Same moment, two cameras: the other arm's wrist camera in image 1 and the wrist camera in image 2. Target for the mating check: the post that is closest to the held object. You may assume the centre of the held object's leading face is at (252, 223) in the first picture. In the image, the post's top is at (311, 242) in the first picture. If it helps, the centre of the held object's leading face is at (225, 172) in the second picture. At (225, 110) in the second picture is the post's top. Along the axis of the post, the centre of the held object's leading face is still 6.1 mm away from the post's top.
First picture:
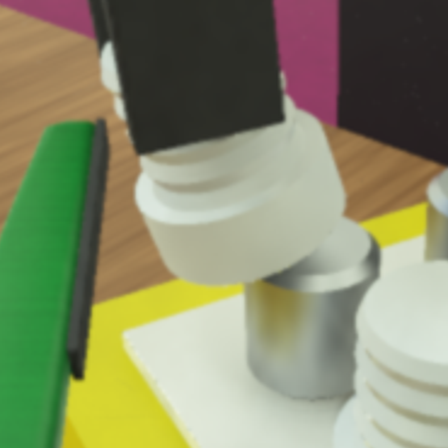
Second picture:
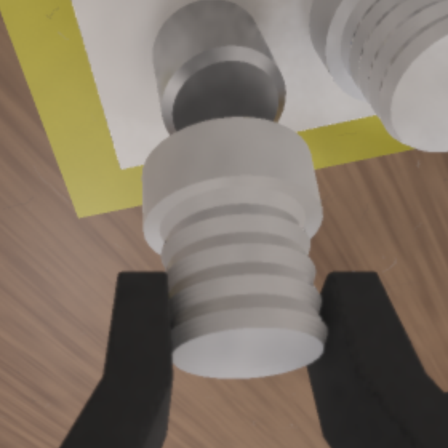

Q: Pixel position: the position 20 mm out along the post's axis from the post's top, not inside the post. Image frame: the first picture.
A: (311, 143)

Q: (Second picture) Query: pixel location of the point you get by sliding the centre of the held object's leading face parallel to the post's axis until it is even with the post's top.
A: (220, 155)

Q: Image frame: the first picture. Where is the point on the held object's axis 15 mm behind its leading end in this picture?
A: (224, 153)

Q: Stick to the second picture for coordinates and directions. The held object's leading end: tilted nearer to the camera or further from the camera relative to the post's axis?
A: Nearer

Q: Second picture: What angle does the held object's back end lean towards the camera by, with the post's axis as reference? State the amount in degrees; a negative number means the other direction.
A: -16

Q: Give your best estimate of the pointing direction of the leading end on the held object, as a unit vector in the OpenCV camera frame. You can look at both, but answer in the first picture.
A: [0.33, 0.81, 0.49]

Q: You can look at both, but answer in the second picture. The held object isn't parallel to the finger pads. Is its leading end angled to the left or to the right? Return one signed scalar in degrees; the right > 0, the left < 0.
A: 0

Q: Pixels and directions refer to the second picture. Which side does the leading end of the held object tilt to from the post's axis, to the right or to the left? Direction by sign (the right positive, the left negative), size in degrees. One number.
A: +8

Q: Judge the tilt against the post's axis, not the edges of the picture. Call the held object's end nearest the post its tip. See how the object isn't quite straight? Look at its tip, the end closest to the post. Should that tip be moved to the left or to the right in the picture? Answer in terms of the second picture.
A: Left

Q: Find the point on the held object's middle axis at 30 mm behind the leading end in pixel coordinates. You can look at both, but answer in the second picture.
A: (240, 308)

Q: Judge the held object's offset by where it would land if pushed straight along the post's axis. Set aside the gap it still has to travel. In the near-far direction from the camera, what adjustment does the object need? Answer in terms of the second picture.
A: Move it nearer the camera.

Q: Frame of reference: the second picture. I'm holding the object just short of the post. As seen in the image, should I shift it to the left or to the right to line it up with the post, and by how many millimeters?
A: To the right, 3.5 mm

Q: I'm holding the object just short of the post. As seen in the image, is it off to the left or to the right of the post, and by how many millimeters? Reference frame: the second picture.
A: To the left, 3.5 mm

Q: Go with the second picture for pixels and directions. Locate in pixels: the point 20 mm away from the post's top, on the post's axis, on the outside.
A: (244, 169)

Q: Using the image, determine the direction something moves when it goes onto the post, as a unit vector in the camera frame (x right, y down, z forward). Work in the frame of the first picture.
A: [0.03, 0.88, 0.48]

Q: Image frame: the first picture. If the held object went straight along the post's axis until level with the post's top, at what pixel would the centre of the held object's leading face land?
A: (253, 252)

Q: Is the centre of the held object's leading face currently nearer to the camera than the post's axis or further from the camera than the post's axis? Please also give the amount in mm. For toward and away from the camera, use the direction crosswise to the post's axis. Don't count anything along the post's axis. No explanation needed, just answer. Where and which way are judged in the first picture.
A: Nearer, 3.0 mm

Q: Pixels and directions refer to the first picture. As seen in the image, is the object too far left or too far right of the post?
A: Too far left

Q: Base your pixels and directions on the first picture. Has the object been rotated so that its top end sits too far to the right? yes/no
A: no

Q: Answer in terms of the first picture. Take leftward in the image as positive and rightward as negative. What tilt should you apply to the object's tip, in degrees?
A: 17°
